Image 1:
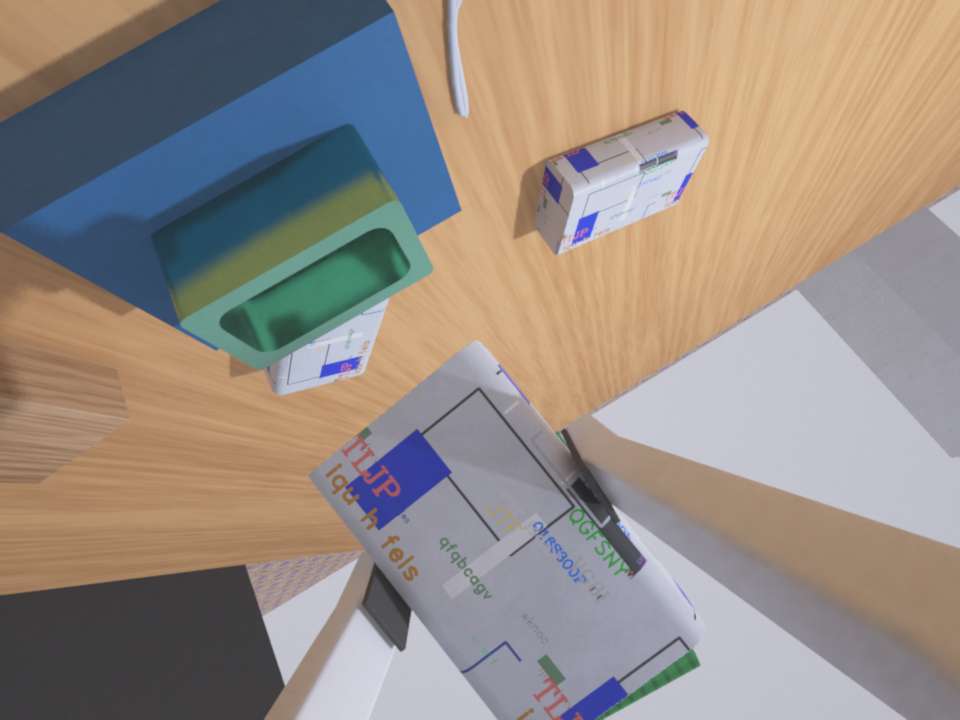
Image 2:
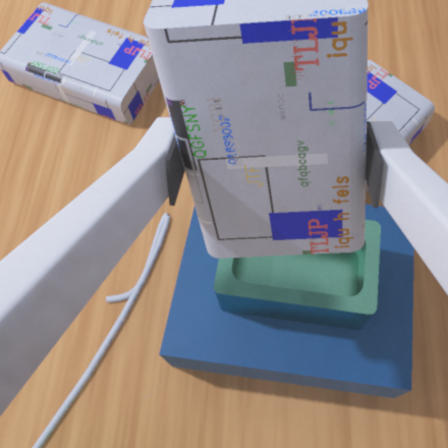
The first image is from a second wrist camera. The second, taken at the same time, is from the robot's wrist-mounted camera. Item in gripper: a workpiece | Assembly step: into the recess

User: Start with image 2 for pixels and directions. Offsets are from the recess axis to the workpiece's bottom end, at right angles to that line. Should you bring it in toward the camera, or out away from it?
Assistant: Out away from it
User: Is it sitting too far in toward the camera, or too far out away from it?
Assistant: Too far in toward the camera
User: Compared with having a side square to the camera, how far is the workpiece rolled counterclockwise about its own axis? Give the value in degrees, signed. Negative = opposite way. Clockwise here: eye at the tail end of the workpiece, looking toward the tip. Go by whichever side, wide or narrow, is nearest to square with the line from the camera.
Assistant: -6
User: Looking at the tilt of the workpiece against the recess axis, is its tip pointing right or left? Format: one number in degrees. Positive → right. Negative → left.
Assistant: +9
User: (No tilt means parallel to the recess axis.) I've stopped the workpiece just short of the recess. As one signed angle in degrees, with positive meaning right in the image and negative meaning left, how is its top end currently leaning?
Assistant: -9°
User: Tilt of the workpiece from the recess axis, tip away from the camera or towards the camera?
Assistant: towards
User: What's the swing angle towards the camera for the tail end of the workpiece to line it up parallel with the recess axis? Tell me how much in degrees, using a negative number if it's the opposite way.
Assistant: +19
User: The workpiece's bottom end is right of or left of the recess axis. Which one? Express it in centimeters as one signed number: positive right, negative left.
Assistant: -0.59
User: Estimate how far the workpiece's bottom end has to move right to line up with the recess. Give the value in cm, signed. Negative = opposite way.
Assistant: +0.59
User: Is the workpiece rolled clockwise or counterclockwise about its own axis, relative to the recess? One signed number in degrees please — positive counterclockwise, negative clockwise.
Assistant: +8
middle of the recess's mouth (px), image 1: (321, 294)
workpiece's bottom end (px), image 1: (399, 405)
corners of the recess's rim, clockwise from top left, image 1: (209, 321), (385, 221), (415, 271), (266, 356)
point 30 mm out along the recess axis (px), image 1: (366, 389)
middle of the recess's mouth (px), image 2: (300, 255)
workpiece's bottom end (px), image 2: (285, 224)
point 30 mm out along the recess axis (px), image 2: (304, 225)
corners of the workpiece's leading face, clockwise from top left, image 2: (214, 200), (358, 193), (366, 251), (205, 259)
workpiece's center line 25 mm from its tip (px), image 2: (278, 163)
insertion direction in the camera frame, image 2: [-0.04, 0.50, 0.87]
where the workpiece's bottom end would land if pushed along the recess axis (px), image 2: (282, 264)
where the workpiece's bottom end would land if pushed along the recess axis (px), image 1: (334, 275)
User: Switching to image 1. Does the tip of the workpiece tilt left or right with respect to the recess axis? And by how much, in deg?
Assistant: 12° left
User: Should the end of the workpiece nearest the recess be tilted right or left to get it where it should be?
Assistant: right
